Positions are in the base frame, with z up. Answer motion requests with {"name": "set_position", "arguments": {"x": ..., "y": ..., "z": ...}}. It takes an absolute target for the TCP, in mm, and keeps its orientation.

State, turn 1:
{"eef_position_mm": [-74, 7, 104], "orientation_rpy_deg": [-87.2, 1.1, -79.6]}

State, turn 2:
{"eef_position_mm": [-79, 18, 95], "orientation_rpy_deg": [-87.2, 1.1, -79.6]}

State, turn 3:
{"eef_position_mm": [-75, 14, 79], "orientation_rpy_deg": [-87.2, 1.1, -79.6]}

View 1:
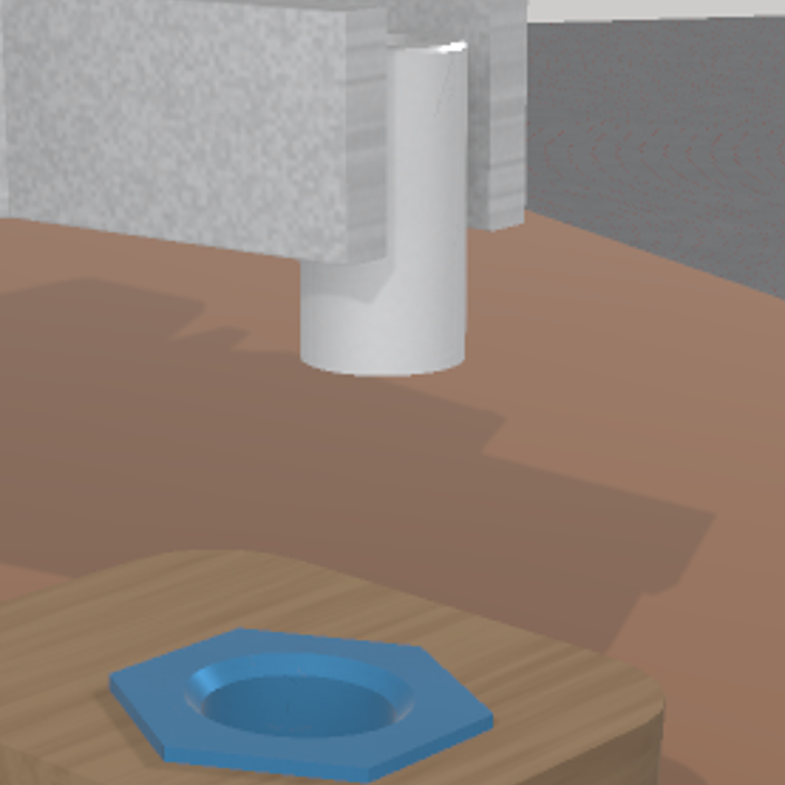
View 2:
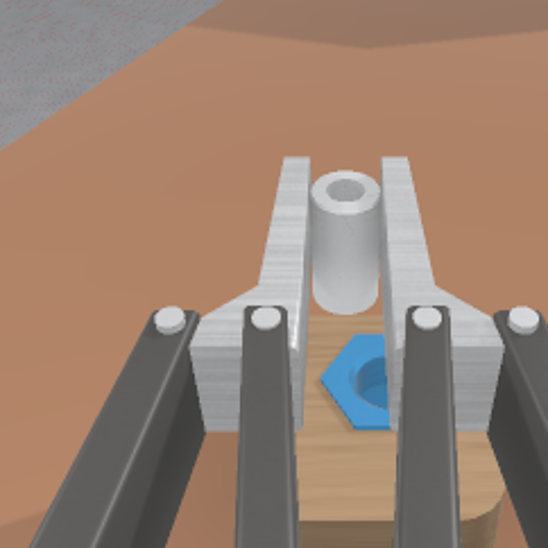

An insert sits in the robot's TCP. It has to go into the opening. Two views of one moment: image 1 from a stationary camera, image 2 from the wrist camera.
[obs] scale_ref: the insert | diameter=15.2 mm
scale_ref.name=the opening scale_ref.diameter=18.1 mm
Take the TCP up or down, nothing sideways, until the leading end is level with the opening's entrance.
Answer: {"name": "set_position", "arguments": {"x": -75, "y": 14, "z": 49}}
